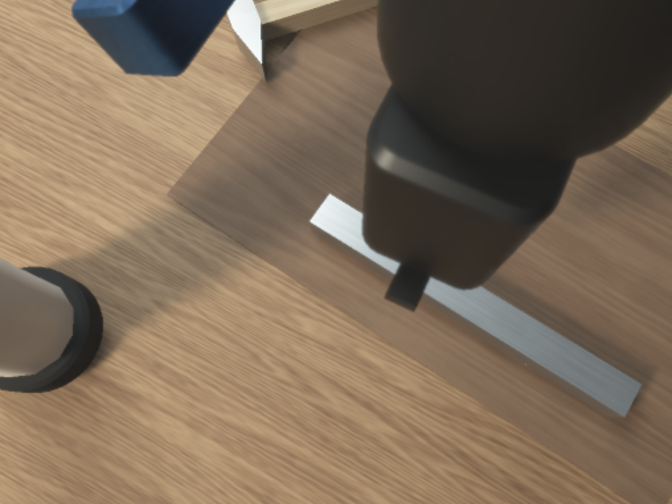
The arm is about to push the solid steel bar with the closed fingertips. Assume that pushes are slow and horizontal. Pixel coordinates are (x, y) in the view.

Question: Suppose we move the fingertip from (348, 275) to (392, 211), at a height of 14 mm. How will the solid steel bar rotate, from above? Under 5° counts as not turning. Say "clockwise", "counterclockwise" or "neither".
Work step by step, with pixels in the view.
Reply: In the view, it goes mostly up.
The center of mass is at (466, 302).
The push's line passes left of the center of mass.
Pushing up, left of the center of mass, turns it clockwise.
Answer: clockwise
